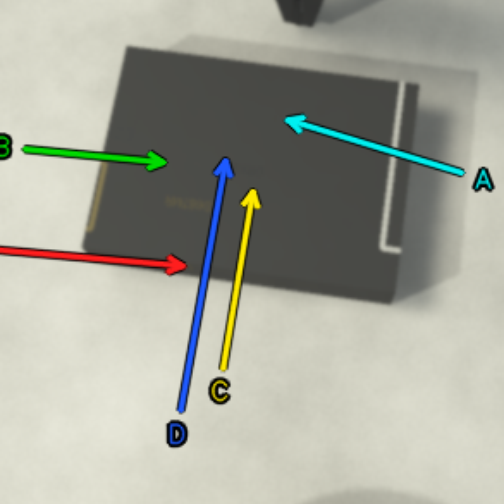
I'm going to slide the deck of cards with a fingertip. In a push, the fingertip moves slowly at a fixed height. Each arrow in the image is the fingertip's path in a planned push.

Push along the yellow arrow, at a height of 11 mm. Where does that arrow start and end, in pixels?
From (223, 368) to (253, 191)

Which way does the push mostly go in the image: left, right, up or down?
up

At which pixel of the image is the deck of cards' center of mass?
(256, 173)

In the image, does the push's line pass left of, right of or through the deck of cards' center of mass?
Through it

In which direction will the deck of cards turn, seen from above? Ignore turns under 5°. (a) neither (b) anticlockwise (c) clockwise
a
